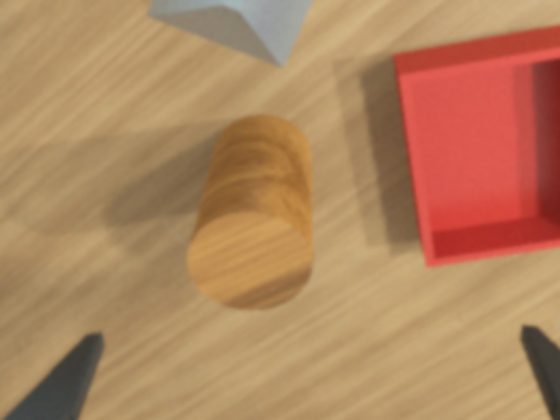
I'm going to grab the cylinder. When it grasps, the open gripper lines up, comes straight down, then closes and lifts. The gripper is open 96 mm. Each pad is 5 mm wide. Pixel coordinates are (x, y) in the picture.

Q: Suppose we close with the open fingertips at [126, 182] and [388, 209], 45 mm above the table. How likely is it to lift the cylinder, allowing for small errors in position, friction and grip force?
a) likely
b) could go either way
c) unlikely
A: b
